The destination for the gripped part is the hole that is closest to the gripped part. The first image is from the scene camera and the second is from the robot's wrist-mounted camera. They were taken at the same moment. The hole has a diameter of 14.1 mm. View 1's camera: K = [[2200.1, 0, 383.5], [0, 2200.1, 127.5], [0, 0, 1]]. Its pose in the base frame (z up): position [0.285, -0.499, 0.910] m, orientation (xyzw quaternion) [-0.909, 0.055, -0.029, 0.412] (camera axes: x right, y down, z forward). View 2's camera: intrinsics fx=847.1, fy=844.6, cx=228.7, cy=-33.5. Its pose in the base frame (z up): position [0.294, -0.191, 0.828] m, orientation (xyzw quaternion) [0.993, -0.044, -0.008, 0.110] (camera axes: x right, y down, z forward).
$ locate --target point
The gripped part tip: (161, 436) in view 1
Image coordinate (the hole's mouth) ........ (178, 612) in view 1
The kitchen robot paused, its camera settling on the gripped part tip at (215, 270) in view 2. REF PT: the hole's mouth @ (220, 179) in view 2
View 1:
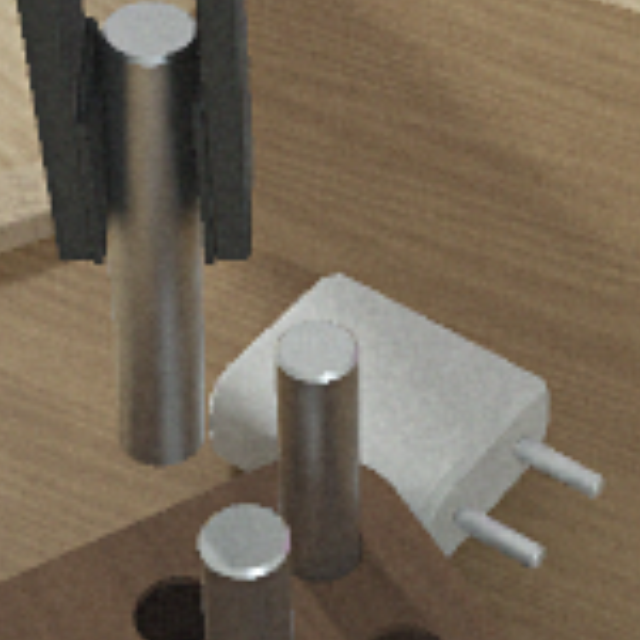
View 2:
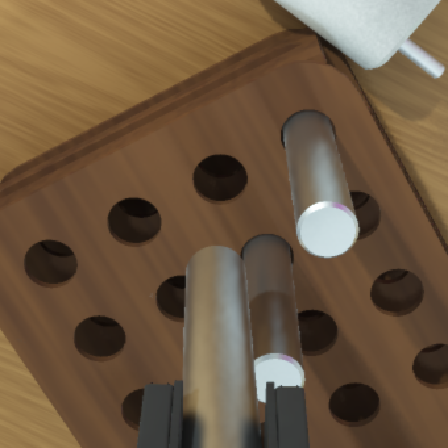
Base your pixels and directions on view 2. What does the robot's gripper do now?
Tilt the gripped part's rear end 2° left, pivoting on its tip. Then guide it straight in.
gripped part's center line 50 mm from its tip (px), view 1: (153, 173)
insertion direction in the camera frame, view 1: [-0.01, 0.75, 0.66]
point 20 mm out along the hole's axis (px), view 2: (218, 219)
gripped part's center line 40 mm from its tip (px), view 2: (219, 407)
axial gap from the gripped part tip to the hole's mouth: 41 mm
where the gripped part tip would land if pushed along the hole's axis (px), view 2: (219, 179)
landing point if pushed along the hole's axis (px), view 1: (177, 612)
